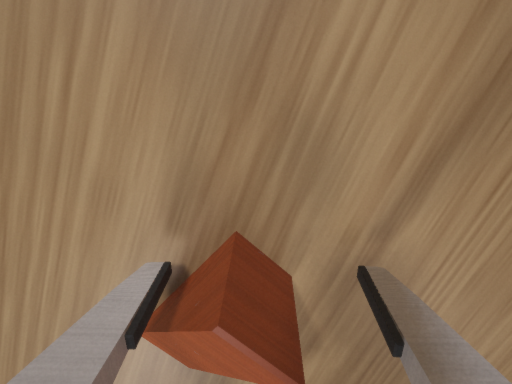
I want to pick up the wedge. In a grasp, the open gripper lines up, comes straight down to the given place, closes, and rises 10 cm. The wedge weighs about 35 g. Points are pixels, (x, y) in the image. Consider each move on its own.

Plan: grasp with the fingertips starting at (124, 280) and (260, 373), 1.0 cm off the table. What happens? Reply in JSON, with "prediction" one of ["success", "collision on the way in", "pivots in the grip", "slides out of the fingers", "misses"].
{"prediction": "success"}

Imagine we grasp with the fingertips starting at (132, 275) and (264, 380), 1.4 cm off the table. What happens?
It's held firmly, and lifts cleanly.

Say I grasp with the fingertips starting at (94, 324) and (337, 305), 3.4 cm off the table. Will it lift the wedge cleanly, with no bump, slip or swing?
No.

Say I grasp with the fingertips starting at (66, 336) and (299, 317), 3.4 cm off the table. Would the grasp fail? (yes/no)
yes

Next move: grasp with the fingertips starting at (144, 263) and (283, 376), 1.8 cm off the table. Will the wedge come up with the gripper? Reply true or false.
true

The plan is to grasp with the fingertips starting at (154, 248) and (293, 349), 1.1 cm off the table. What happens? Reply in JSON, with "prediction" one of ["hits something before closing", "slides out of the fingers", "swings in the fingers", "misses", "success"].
{"prediction": "success"}

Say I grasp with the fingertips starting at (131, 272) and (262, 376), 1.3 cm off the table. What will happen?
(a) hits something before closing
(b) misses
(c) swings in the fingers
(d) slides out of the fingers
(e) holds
e
